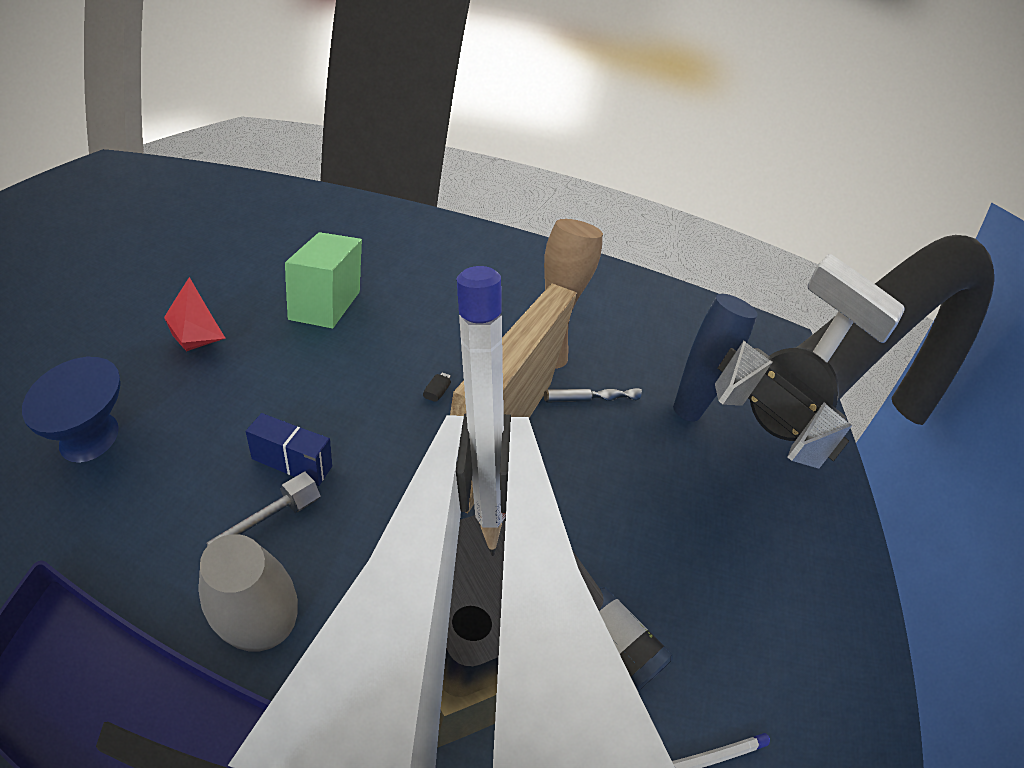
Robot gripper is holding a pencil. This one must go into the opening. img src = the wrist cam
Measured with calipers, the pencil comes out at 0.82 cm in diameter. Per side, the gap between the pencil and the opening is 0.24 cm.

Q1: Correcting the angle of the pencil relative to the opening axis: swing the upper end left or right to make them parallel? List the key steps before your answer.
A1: Lower end at [492, 554]
50 mm back along its center line: [485, 432]
If it were straight, that would be at [527, 436]
The difference has a component of 40.5 px left
At about 4.4 px/mm, that's 40.5 / 4.4 = 9.2 mm
Its upper end leans asin(9.2 / 50) = 11° that way, so its lower end points right
So: right
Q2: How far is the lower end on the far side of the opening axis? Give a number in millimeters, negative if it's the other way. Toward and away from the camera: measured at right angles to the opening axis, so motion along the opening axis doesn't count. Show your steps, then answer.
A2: Lower end at [492, 554], opening at [472, 623]
Gap along the axis ≈ 25.8 mm
Pushed straight in, it lands at [480, 594]
Its miss has a component of 29.7 px away from the camera
Scale that way ≈ 2.61 px/mm
Offset = 29.7 / 2.61 = 11.4 mm
So: +11.4
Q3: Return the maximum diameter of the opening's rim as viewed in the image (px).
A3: 40
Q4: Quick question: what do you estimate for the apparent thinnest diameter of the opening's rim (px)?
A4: 35
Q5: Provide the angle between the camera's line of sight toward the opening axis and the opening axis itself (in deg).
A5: 26
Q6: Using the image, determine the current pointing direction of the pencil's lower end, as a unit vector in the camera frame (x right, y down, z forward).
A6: [0.00, 0.79, 0.61]
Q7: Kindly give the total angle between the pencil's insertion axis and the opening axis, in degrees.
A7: 11
